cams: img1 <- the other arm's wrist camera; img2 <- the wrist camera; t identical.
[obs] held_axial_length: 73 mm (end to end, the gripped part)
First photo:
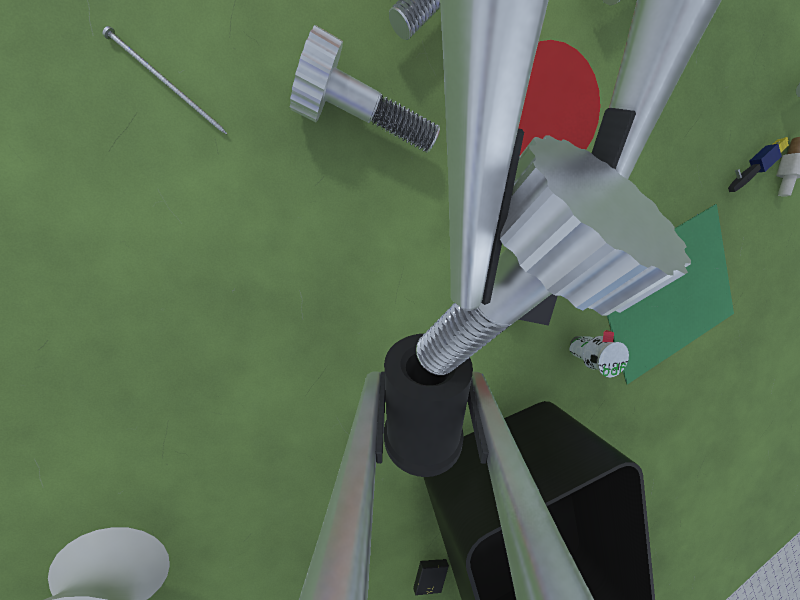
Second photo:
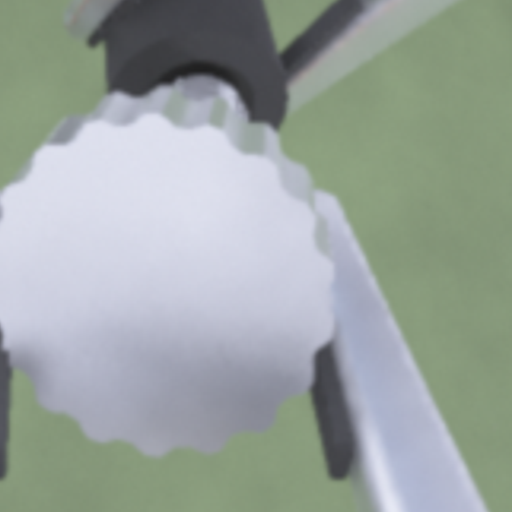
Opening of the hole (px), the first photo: (428, 363)
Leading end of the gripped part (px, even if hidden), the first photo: (435, 354)
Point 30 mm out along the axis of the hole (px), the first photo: (432, 300)
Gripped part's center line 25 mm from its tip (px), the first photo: (474, 319)
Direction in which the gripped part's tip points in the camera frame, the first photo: [-0.40, 0.56, 0.73]
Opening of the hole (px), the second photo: (197, 104)
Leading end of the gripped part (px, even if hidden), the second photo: (201, 118)
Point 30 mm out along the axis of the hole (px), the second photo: (217, 227)
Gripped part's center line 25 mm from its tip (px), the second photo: (189, 159)
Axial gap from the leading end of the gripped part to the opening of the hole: 7 mm
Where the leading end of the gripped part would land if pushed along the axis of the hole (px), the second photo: (197, 91)
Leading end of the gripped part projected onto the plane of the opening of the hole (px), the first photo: (433, 368)
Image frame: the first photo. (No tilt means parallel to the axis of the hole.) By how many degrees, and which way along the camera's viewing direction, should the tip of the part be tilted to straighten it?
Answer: 12.8° toward the camera
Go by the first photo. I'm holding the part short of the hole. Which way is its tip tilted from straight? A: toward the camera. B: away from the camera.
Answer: B
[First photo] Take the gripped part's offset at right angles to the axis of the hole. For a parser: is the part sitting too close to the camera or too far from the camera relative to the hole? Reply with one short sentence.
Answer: It is too close to the camera.
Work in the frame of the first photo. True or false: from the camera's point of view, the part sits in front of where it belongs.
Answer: True
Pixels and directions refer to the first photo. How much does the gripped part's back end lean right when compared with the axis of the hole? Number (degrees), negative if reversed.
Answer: 25.3
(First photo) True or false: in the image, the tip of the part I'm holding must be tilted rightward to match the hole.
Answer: True
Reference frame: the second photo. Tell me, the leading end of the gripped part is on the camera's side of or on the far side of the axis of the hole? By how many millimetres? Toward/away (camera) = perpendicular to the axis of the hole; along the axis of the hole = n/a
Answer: 3 mm to the camera's side
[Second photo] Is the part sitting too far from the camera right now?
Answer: No
